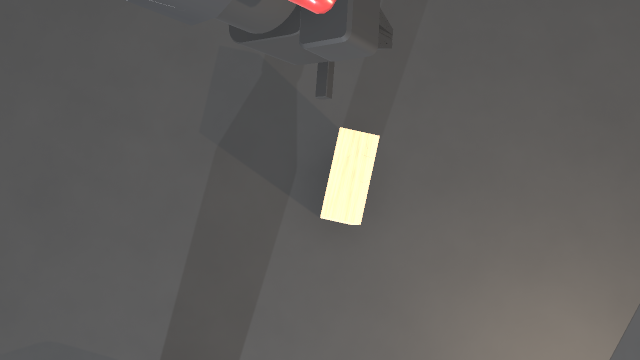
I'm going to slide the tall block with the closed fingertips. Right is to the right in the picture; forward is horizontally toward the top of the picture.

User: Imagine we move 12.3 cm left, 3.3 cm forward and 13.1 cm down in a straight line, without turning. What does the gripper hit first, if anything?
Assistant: Nothing
